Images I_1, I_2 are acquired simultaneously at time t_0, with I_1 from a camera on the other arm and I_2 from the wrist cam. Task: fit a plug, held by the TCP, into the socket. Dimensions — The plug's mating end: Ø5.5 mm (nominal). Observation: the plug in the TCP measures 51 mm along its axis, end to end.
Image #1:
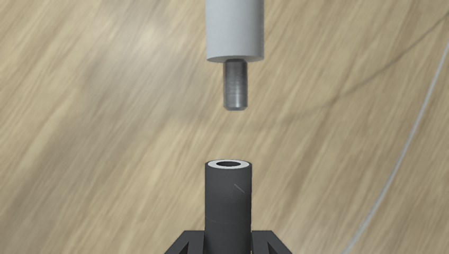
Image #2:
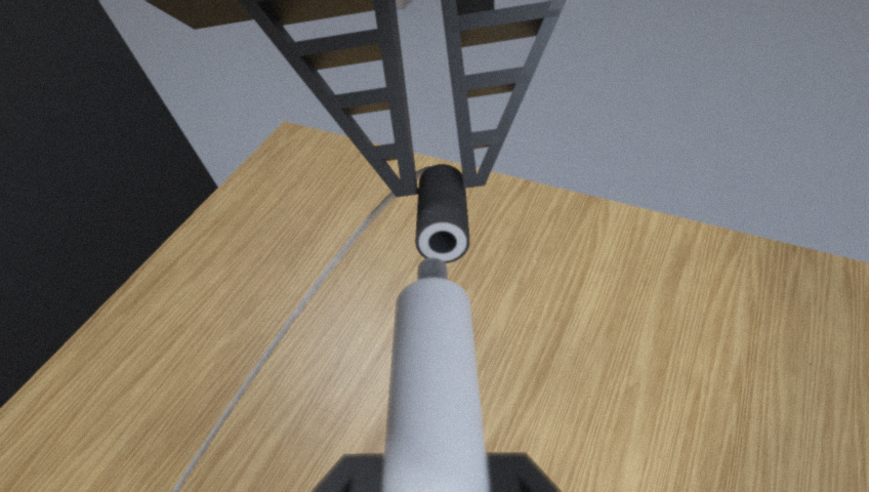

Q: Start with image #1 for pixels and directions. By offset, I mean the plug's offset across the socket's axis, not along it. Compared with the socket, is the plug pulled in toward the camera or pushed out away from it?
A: Pulled in

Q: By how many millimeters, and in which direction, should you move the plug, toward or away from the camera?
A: 4 mm away from the camera
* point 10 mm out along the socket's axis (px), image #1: (228, 122)
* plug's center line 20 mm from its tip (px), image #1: (234, 16)
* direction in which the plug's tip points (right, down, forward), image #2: [-0.01, -0.57, 0.82]
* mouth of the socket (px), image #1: (228, 163)
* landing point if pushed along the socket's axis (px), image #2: (432, 226)
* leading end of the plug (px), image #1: (235, 110)

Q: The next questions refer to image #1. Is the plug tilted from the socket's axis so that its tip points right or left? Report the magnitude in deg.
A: right, 1 degree
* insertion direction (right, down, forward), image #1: [-0.01, 1.00, 0.08]

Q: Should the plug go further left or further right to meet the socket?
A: left

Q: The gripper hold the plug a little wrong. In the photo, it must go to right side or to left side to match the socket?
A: Left side
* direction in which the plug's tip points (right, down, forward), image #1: [0.01, 0.99, 0.11]
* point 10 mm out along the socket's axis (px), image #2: (442, 273)
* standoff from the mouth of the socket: 0.013 m
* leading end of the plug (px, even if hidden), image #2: (432, 267)
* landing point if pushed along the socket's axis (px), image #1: (234, 168)
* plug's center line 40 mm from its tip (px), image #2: (435, 467)
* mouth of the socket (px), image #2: (442, 242)

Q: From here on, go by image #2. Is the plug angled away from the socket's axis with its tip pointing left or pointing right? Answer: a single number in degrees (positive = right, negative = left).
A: -1
